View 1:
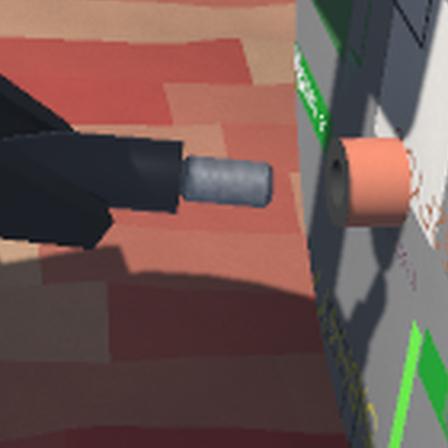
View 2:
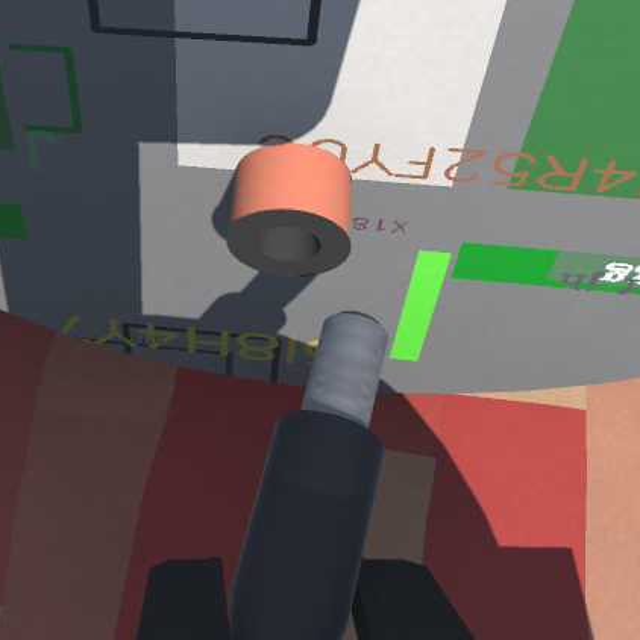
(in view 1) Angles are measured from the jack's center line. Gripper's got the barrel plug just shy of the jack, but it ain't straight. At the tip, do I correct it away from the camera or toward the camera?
Away

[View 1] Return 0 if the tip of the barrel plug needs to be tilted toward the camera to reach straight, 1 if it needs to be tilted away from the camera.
1

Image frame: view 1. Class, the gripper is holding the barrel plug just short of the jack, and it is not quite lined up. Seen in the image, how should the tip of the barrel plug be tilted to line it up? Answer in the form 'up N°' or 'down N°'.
up 6°

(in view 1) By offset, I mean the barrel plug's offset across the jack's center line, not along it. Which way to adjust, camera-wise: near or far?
Far.

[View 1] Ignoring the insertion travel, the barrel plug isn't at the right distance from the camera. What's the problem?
It's too close to the camera.
